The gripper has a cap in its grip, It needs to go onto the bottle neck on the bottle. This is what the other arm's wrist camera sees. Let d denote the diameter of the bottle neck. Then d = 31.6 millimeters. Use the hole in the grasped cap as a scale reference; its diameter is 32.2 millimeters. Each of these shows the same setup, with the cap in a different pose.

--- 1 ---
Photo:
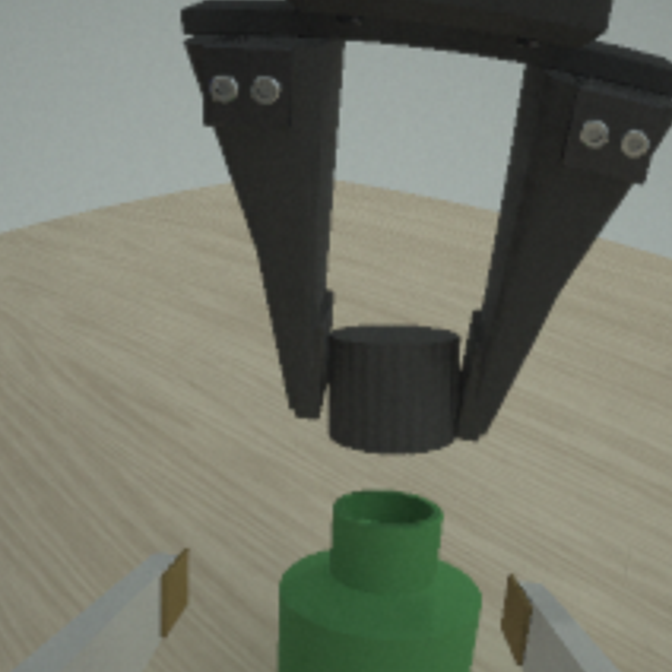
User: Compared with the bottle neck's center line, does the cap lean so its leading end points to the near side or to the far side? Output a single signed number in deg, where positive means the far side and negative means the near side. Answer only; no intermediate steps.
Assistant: 3

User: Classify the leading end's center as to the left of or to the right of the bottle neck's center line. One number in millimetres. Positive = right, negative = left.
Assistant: -0.7

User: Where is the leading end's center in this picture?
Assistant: (392, 434)

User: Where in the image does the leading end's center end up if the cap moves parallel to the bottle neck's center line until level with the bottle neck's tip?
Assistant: (386, 501)

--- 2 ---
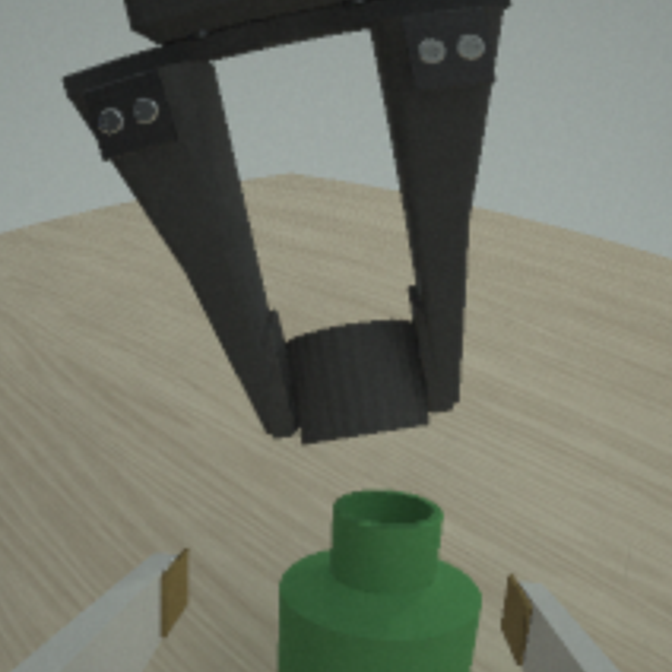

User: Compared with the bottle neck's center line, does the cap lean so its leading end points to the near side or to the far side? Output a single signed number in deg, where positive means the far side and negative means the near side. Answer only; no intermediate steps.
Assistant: -14

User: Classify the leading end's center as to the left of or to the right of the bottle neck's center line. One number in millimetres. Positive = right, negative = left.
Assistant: -7.9

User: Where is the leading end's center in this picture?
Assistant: (366, 435)

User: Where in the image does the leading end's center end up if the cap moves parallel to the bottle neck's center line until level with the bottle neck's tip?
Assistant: (361, 503)

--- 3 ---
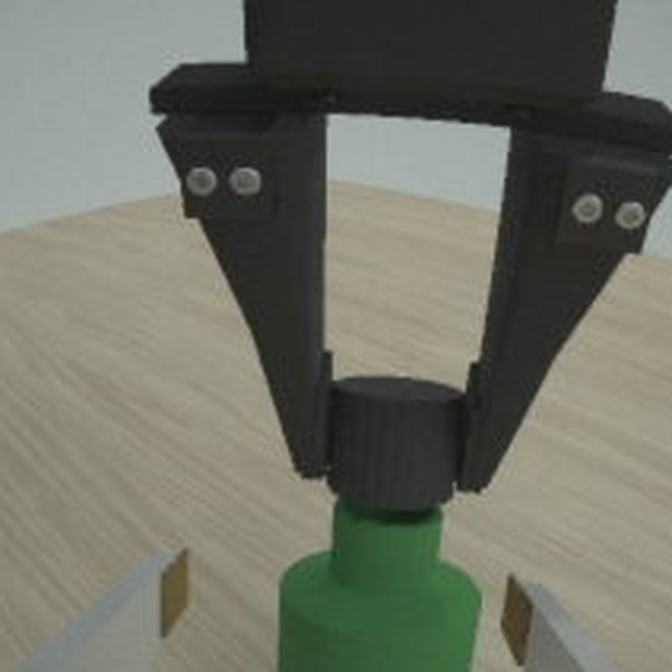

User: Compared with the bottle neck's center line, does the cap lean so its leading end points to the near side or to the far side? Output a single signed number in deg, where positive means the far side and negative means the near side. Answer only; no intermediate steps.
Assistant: 0

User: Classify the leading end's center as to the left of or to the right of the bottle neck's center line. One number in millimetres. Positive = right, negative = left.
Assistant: 0.0

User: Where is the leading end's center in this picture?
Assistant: (390, 487)

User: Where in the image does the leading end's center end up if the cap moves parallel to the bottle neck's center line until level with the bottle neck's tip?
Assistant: (388, 506)

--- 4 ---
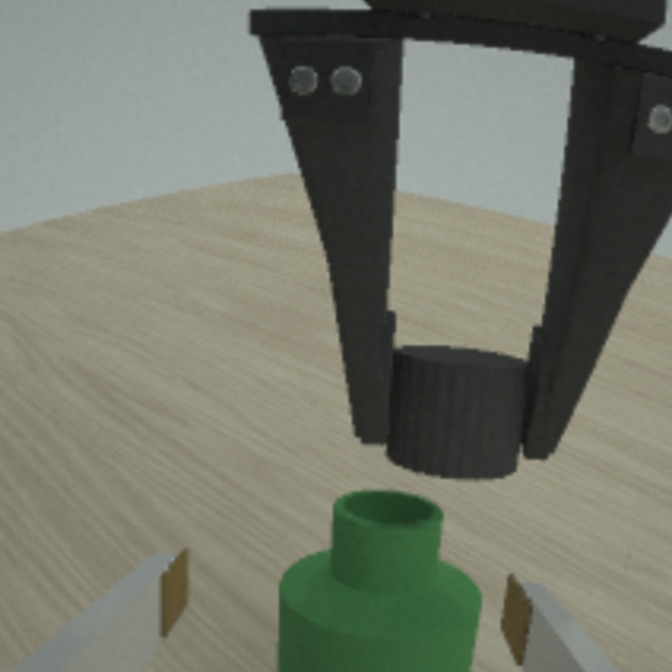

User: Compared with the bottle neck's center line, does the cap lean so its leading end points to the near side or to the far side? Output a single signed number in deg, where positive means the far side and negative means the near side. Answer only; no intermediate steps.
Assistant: 0

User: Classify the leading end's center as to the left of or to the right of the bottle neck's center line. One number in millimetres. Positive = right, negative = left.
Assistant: 16.0

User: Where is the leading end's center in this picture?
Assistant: (451, 460)

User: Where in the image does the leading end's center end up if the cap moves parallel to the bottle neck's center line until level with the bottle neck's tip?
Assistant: (444, 516)

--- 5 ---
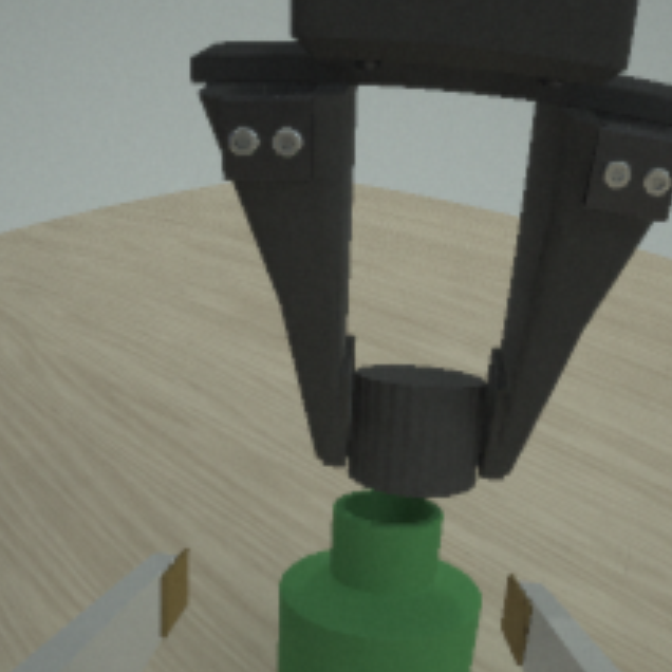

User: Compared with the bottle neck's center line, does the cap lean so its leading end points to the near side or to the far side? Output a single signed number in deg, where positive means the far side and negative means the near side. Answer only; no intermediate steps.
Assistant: 0

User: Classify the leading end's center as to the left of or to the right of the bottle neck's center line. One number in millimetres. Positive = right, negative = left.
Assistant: 5.7

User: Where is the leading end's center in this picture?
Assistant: (411, 476)

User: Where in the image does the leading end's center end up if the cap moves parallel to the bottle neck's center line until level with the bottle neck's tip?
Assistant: (408, 508)

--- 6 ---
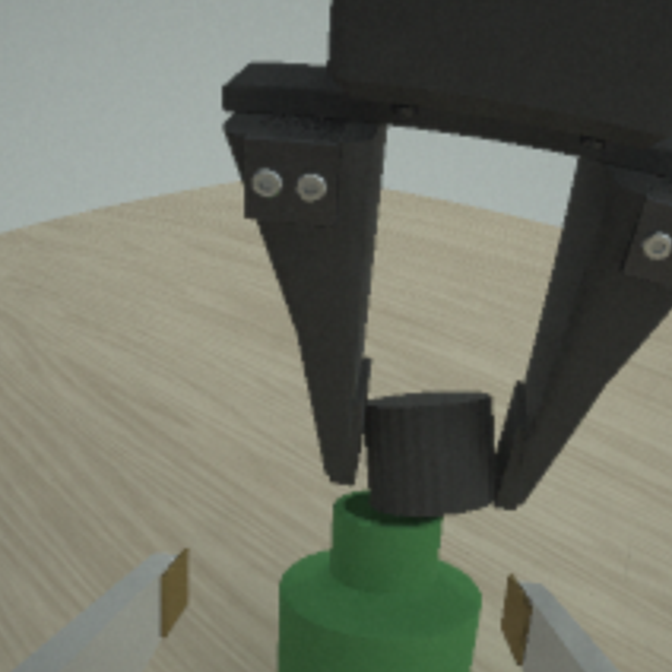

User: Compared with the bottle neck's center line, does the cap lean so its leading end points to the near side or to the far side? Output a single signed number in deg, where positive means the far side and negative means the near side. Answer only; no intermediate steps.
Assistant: -5

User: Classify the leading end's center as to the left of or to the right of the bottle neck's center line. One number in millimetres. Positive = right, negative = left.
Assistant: 12.3

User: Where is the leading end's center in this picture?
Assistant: (433, 499)

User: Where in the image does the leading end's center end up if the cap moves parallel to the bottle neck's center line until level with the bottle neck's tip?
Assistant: (431, 510)

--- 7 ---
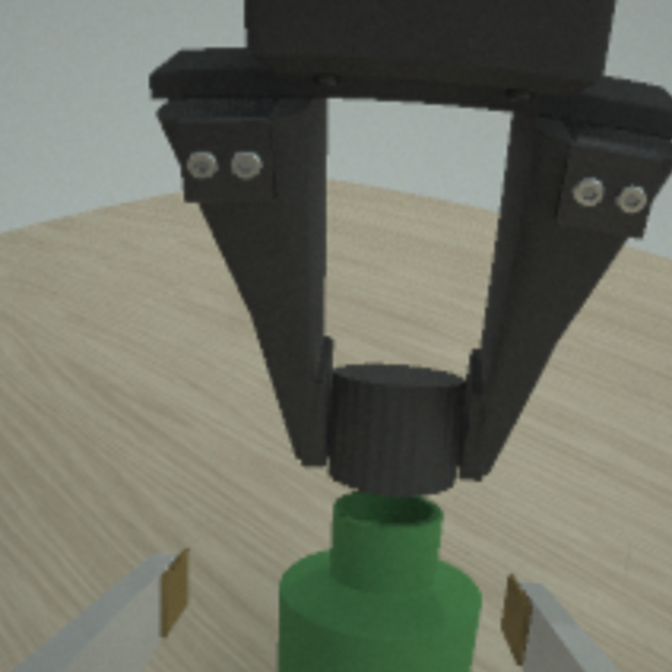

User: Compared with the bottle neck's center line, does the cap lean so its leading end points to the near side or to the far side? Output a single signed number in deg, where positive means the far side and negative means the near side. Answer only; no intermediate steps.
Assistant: 0

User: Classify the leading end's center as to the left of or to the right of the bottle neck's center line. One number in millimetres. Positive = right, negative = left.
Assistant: 0.0

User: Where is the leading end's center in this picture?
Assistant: (391, 475)

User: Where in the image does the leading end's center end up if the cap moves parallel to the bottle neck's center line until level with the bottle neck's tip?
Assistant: (388, 506)

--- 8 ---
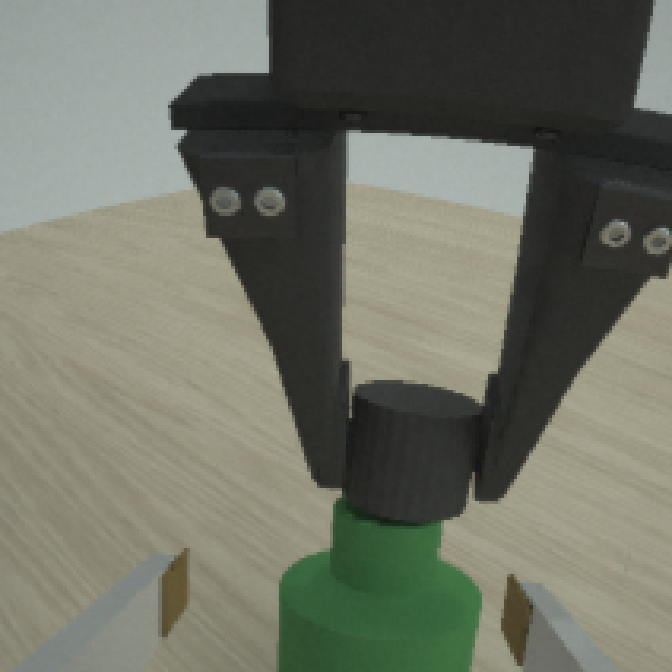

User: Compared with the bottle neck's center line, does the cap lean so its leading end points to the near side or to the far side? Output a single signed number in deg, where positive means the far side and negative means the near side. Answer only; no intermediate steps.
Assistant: 3

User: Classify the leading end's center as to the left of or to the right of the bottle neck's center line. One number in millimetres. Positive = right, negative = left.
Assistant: 3.9

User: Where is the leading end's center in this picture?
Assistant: (403, 495)

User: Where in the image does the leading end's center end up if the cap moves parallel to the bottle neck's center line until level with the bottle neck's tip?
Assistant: (402, 507)
